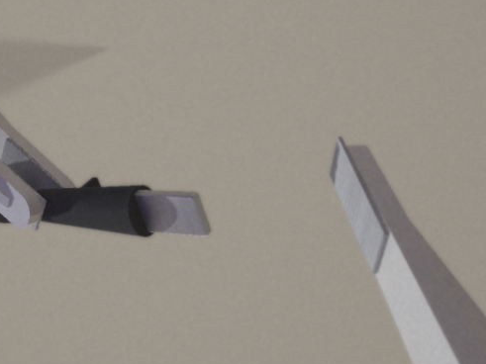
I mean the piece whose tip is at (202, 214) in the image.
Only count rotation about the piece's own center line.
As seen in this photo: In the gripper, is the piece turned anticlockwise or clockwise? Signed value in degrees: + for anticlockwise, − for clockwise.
+17
